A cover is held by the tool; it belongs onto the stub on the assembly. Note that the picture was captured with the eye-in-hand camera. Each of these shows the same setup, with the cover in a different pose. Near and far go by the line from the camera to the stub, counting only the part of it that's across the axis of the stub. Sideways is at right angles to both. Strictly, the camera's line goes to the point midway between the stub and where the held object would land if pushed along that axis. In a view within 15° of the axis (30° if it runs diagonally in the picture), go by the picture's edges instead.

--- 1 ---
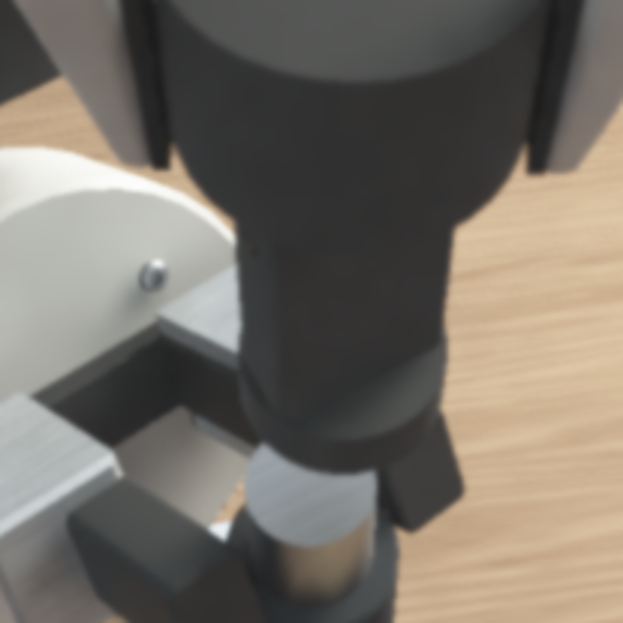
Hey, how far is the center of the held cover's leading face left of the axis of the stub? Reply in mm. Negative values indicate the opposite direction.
-3.8
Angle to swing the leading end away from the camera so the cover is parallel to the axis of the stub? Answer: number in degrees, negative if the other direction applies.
0
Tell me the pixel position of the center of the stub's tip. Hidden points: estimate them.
[309, 484]
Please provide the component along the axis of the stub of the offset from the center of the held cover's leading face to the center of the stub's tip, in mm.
24.0 mm

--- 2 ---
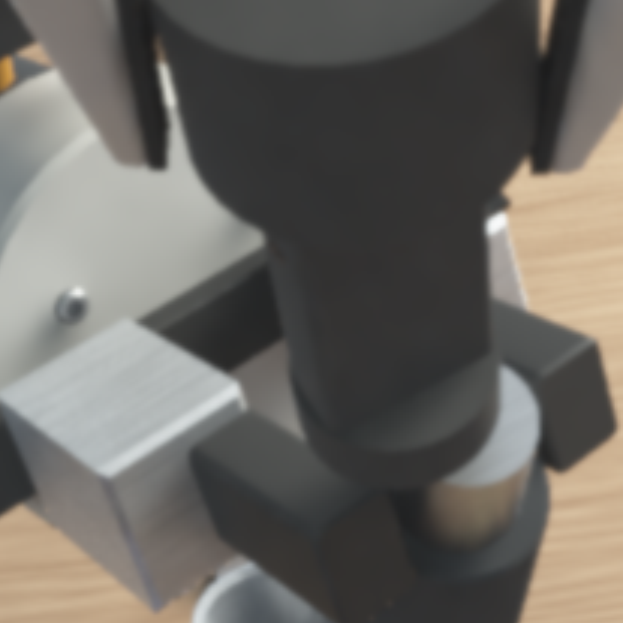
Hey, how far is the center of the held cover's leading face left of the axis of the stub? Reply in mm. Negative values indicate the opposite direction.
7.7
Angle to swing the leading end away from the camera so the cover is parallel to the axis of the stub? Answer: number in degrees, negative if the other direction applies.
4
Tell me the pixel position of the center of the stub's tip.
[467, 419]
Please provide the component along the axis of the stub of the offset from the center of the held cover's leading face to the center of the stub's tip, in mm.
4.7 mm

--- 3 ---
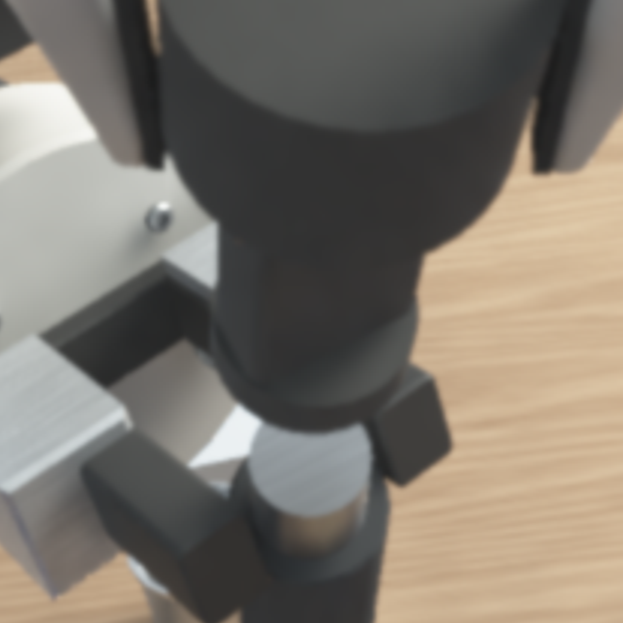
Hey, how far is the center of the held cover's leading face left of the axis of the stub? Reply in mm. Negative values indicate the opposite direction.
0.0
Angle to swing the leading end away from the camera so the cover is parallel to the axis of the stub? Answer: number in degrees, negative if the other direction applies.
0
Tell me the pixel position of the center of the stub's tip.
[309, 456]
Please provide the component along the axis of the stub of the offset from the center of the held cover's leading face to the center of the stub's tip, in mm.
36.3 mm

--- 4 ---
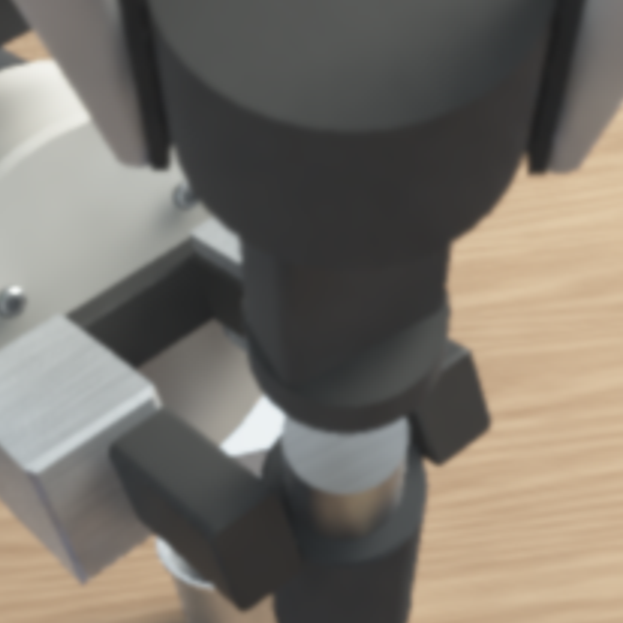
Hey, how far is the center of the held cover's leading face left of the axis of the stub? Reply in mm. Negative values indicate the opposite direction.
0.0
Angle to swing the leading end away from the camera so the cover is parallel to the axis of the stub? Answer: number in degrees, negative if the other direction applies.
0
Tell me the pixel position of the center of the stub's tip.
[344, 432]
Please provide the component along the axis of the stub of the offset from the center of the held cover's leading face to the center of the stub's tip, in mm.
28.4 mm

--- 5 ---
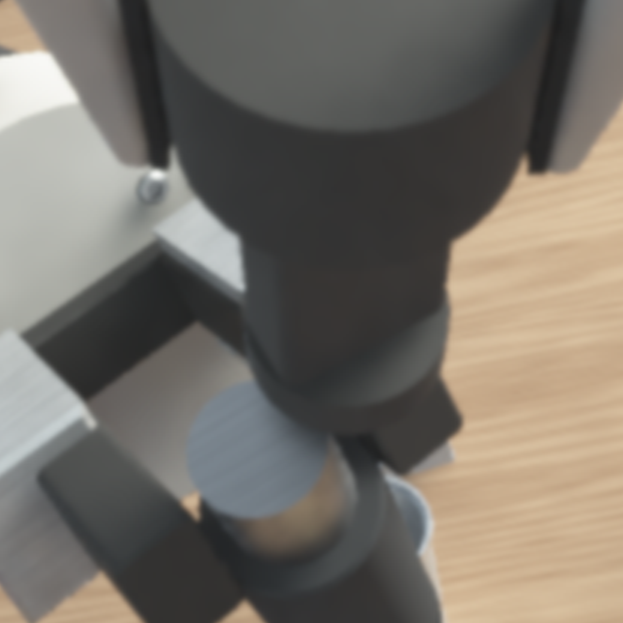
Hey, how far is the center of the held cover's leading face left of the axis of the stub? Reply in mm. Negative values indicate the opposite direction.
-14.1
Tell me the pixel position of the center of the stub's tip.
[256, 447]
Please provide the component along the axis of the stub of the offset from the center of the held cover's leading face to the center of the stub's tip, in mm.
2.0 mm

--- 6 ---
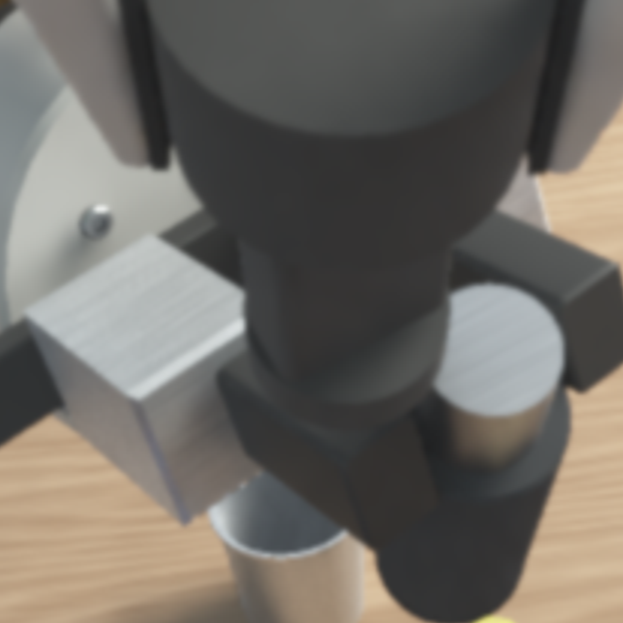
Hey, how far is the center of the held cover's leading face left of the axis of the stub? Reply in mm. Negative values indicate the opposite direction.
16.4
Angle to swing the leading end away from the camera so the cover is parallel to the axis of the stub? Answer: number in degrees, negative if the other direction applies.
0
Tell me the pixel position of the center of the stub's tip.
[492, 348]
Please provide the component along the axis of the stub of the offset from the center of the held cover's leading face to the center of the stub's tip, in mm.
3.0 mm

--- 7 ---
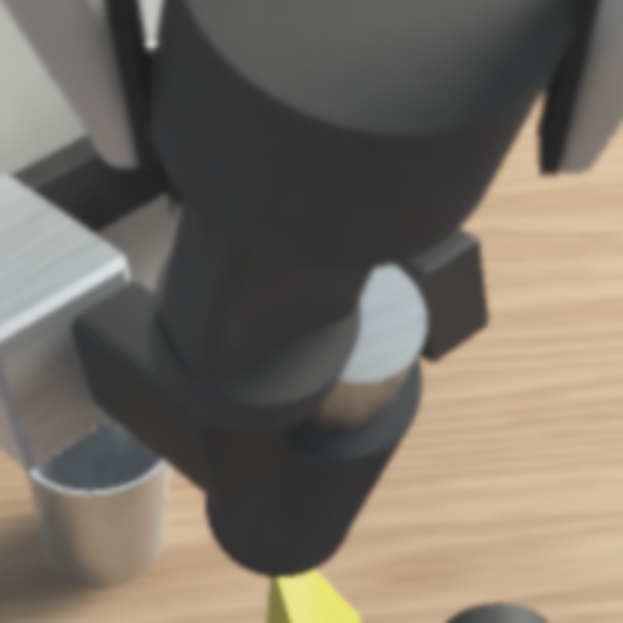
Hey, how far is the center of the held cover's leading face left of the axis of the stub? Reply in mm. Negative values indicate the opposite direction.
10.9
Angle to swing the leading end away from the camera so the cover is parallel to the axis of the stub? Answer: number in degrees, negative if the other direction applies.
3
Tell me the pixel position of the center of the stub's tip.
[357, 316]
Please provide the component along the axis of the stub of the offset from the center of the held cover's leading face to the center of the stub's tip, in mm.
3.0 mm
